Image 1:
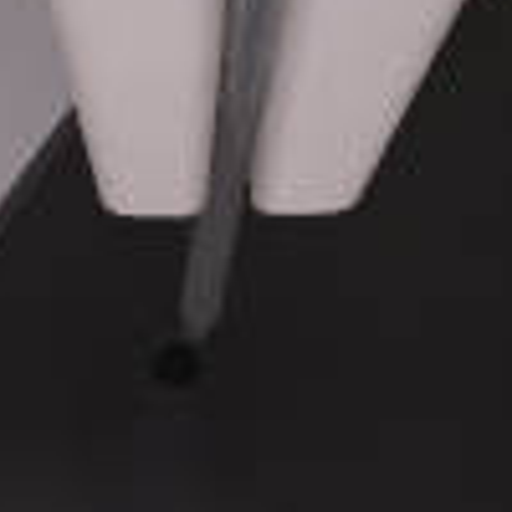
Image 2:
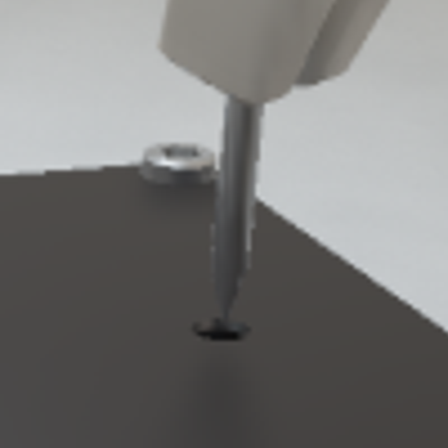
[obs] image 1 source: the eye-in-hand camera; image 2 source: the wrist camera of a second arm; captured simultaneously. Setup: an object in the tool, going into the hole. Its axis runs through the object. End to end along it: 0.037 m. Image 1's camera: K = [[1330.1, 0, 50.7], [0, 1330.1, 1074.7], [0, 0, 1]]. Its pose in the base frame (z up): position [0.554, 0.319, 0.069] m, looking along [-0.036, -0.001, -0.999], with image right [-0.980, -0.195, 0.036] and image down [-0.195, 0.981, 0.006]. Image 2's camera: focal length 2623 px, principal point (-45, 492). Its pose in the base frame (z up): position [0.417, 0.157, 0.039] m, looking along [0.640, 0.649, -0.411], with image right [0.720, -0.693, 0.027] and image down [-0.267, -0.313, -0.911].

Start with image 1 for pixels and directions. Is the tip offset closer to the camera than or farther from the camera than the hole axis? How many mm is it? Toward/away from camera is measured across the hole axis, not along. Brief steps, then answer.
Image 1: tip at (193, 341), hole at (179, 358)
Image 2: tip at (223, 319), hole at (221, 329)
Let g be the gap along the axis, d the offset away from image 1's camera, and s the offset to the right in image 1
s ≈ 0.7 mm
In image 1 it looks 1.3 mm out along the axis: 0.48 g + 0.88 d - 0.01 s = 1.3
In image 2 it looks 0.8 mm out along the axis: 0.94 g - 0.24 d - 0.26 s = 0.8
Solving: g = 1.2 mm, d = 0.8 mm
Answer: 0.8 mm farther

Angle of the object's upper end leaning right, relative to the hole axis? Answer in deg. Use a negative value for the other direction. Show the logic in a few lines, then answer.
Tip at (193, 341)
20 mm back along its center line: (231, 142)
If it were straight, that would be at (245, 144)
The difference has a component of 14.3 px left
At about 18.06 px/mm, that's 14.3 / 18.06 = 0.8 mm
Its upper end leans asin(0.8 / 20) = 2° that way, so its tip points right
Answer: -2

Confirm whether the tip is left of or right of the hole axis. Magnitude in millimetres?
0.7 mm right
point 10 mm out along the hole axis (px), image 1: (199, 275)
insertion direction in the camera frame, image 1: [-0.04, -0.01, 1.00]
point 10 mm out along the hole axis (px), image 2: (231, 193)
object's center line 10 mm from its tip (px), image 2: (237, 180)
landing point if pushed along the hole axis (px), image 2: (222, 335)
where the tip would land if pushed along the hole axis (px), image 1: (191, 350)

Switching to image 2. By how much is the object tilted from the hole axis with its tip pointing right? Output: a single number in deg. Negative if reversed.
-1
